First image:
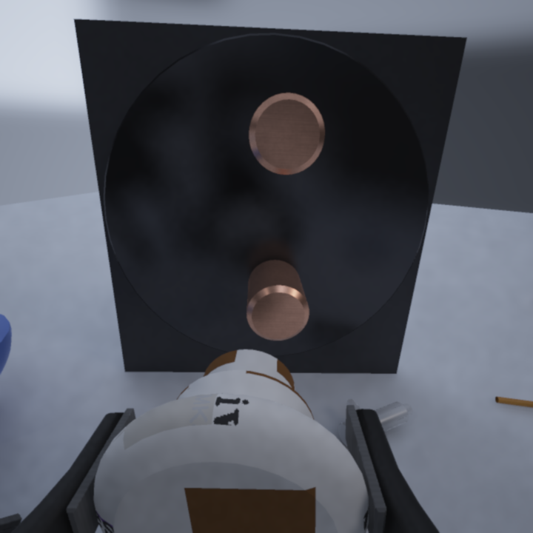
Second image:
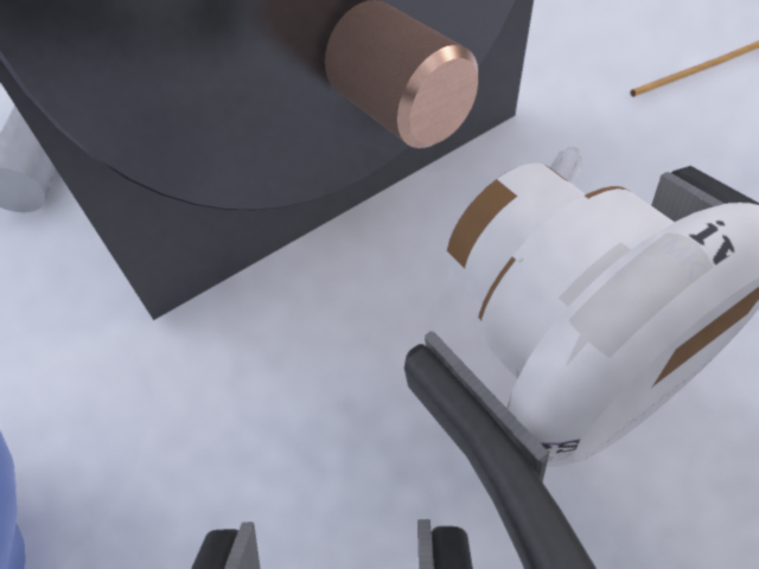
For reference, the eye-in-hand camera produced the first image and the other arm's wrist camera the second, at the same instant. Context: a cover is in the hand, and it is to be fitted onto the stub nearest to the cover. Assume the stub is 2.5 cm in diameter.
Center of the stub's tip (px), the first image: [278, 316]
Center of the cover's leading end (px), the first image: [248, 388]
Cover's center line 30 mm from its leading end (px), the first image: [235, 477]
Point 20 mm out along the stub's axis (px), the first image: [281, 345]
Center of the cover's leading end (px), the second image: [501, 223]
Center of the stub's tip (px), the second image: [444, 103]
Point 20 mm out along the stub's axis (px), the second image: [507, 144]
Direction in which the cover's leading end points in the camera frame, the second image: [-0.55, -0.64, 0.54]
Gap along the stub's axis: 30.5 mm
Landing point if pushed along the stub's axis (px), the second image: [408, 153]
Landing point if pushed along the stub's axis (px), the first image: [250, 335]
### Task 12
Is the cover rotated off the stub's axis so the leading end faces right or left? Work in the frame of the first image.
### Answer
Right
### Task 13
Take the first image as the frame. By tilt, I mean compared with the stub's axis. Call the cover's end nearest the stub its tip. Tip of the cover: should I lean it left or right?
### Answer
Left.
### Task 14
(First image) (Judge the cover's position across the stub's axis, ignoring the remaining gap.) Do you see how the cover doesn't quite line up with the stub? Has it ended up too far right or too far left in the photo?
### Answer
It's ended up too far left.
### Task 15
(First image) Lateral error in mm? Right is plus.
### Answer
-11.5 mm
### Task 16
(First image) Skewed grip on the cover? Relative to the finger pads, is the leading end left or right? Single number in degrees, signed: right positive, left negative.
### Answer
+1
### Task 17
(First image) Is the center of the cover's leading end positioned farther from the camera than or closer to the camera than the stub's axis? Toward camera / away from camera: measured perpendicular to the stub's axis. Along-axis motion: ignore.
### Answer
Farther
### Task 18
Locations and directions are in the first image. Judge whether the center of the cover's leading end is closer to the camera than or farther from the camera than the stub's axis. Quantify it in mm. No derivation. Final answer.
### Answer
Farther, 8.0 mm
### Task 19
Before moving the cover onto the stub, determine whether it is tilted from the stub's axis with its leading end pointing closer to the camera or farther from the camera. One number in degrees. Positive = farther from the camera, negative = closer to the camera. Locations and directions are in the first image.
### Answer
0
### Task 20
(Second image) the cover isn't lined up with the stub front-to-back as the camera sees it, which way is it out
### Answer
forward, toward the camera
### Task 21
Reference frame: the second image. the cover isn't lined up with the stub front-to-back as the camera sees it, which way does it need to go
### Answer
back, away from the camera
